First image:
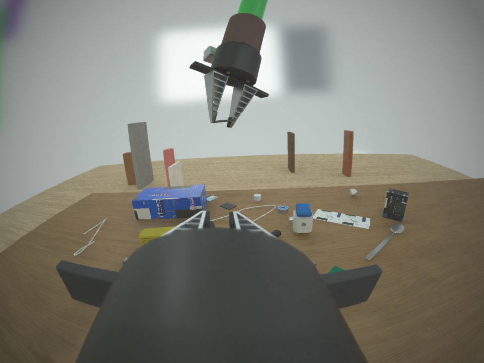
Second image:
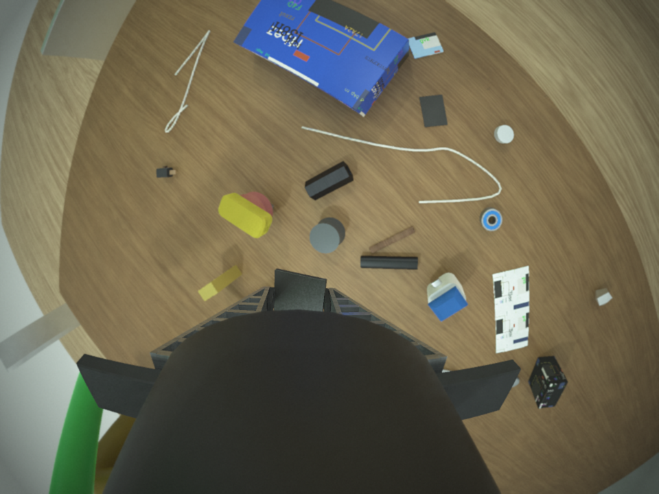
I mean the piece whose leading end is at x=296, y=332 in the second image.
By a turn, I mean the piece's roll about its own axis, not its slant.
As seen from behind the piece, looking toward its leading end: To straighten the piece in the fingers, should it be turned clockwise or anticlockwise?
anticlockwise

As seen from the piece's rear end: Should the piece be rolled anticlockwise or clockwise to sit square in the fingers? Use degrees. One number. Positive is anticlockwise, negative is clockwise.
20

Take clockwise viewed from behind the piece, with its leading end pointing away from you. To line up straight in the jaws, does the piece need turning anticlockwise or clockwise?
anticlockwise
